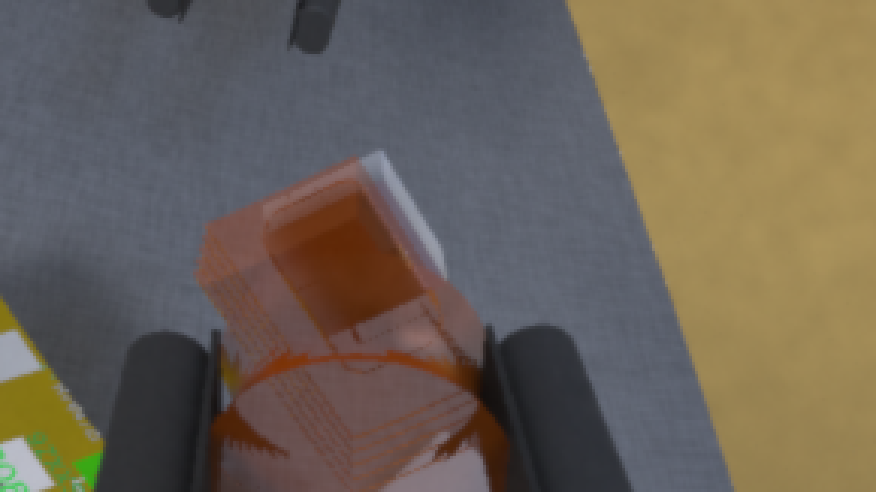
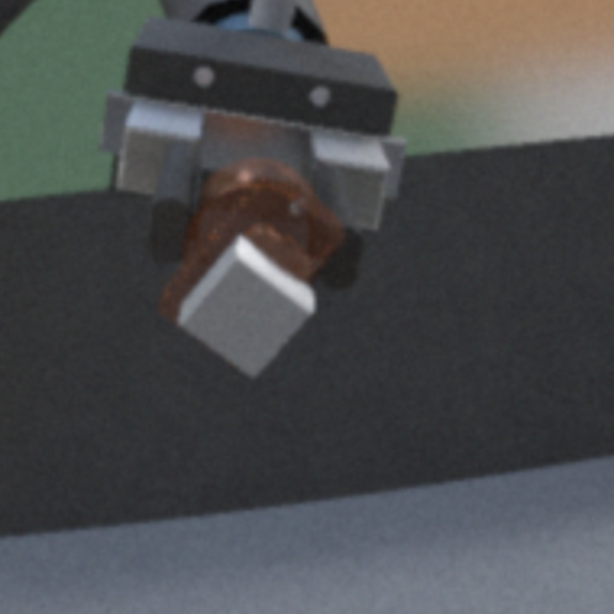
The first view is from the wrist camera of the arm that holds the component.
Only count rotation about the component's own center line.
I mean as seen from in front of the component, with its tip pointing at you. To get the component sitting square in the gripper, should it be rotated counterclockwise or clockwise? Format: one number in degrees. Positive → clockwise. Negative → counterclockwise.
-29
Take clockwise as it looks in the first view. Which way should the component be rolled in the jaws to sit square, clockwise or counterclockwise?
Clockwise
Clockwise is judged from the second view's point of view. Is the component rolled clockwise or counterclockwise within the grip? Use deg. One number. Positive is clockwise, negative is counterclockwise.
29
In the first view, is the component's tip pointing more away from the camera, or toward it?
Away
